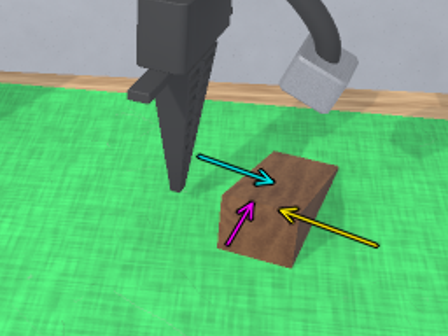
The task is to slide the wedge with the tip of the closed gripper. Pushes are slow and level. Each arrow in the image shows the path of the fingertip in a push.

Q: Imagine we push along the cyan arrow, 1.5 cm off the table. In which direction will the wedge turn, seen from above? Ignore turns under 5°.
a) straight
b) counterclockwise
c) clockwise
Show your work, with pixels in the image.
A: The push goes from [199, 156] to [271, 181].
In the image, it goes mostly right.
The center of mass is at [276, 203].
The push's line passes above the center of mass.
Pushing right, above the center of mass, turns it clockwise.
Answer: c
